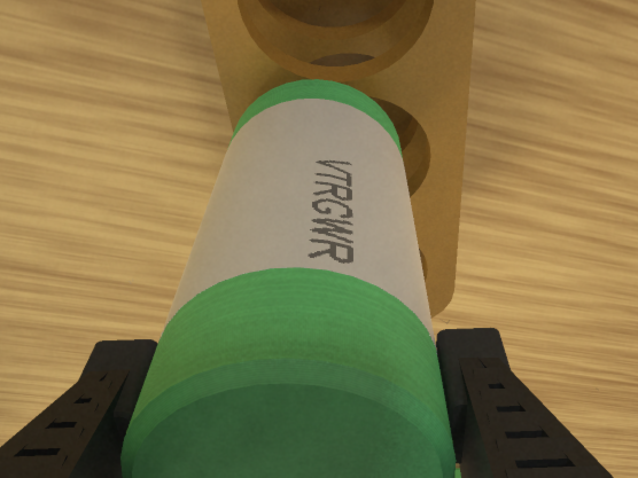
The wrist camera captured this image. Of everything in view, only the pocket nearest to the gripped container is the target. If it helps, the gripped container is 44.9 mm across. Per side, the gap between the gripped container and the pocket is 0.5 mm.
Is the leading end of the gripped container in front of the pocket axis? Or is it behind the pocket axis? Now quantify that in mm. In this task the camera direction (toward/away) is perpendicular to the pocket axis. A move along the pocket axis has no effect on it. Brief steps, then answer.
Leading end at (316, 157), pocket at (351, 163)
Gap along the axis ≈ 8.1 mm
Pushed straight in, it lands at (316, 138)
Its miss has a component of 26.9 px toward the viewer
Scale that way ≈ 2.8 px/mm
Offset = 26.9 / 2.8 = 9.6 mm
Answer: in front, 9.6 mm

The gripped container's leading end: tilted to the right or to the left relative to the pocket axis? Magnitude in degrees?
right, 2°

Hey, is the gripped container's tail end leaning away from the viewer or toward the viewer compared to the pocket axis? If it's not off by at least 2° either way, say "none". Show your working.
Leading end at (316, 157)
50 mm back along its center line: (307, 273)
If it were straight, that would be at (321, 307)
The difference has a component of 31.4 px toward the viewer
At about 3.15 px/mm, that's 31.4 / 3.15 = 10.0 mm
Its tail end leans asin(10.0 / 50) = 12° that way, so its leading end points away from the viewer
Answer: toward

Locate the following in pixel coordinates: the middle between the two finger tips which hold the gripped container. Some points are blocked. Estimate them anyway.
(301, 363)

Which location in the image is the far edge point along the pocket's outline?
(353, 220)

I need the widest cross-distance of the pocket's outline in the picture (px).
160 px

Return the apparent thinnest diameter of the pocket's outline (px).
123 px

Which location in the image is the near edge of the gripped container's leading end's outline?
(311, 84)

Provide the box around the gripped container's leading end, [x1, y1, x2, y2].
[239, 84, 393, 221]

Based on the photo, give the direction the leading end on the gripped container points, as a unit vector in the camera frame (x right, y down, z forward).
[-0.03, -0.52, 0.85]

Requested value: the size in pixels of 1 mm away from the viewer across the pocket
2.7

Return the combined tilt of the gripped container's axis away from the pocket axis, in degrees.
12°
